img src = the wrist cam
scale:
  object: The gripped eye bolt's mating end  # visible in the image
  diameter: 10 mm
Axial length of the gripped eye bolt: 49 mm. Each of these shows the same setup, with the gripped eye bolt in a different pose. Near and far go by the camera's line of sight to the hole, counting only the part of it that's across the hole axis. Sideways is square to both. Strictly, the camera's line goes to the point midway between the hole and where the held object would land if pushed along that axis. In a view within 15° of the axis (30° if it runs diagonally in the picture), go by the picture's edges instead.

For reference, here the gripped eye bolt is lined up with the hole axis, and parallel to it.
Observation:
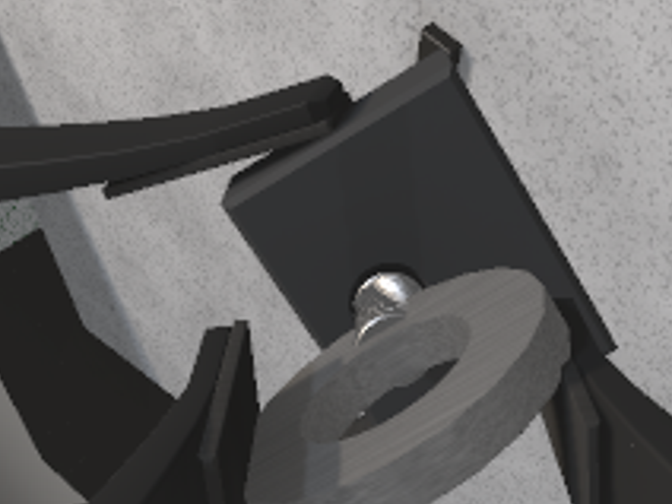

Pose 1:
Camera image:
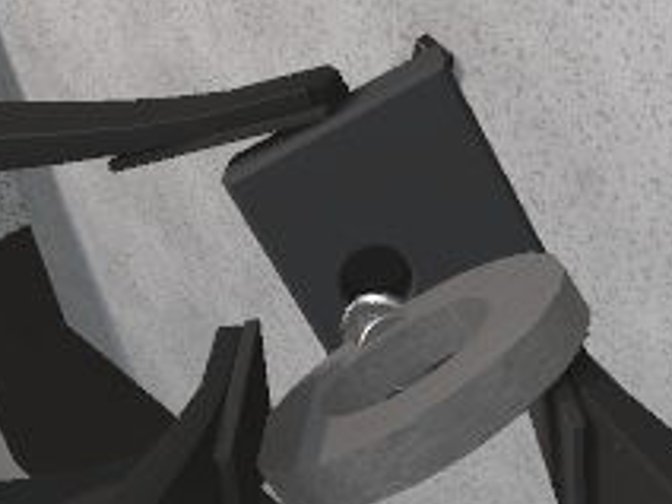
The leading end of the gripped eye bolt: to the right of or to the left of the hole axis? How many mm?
left, 0.4 mm
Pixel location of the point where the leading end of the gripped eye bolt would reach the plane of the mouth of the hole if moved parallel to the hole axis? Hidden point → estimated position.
[375, 299]

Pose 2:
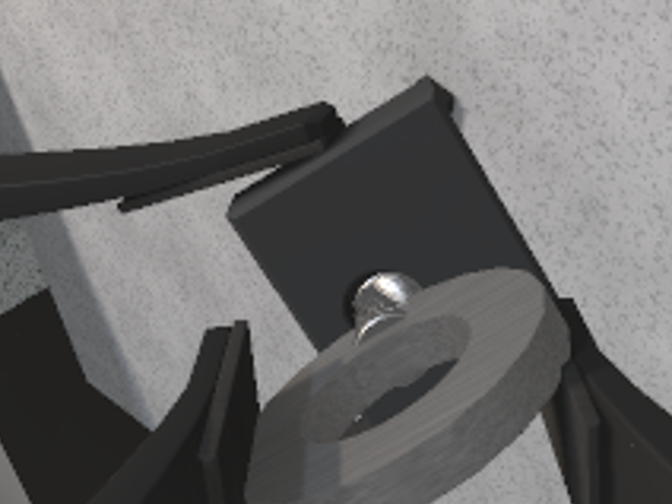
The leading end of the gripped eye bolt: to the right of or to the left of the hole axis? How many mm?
right, 1.5 mm
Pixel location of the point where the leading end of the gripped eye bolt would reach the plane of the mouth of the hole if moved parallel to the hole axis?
[387, 273]

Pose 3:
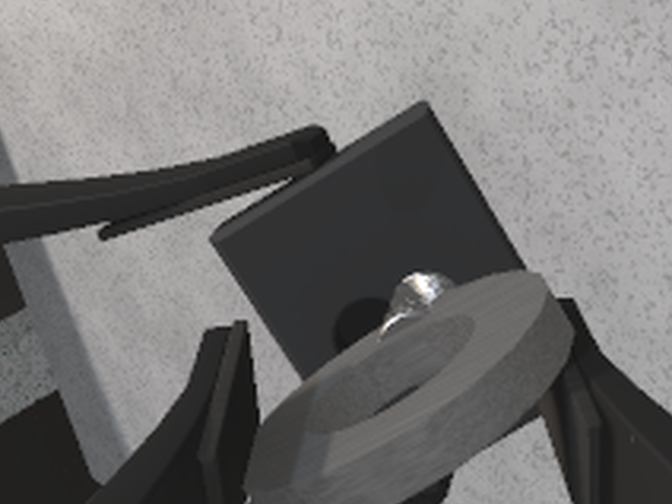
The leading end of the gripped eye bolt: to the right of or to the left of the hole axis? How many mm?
right, 7.7 mm
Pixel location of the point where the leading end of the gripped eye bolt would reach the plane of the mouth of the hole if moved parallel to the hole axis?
[426, 297]

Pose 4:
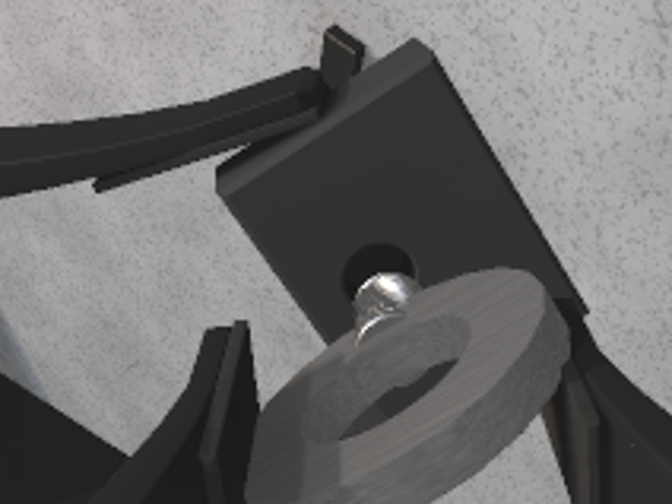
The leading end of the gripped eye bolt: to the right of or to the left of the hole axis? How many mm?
left, 0.2 mm
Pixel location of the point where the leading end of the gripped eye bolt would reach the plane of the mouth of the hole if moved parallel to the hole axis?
[379, 279]

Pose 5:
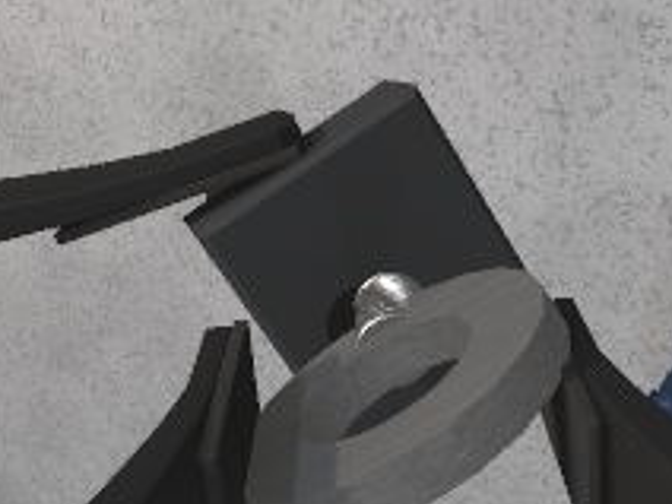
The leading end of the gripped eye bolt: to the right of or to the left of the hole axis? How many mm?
right, 2.6 mm
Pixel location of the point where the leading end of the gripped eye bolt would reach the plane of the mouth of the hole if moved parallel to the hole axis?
[384, 300]
